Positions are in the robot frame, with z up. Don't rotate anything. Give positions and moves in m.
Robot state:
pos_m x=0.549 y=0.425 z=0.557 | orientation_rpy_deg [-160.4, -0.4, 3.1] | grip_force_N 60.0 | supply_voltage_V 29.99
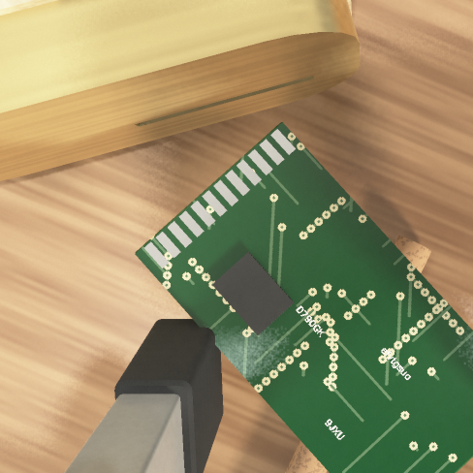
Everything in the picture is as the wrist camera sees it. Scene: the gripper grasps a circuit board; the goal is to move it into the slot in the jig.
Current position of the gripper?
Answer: x=0.549 y=0.425 z=0.557

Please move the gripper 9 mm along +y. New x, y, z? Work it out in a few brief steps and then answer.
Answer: Now at x=0.549 y=0.425 z=0.557
Move by x=0.000 y=0.009 z=0.000
x: 0.549 + 0.000 = 0.549
y: 0.425 + 0.009 = 0.434
z: 0.557 + 0.000 = 0.557
So: x=0.549 y=0.434 z=0.557
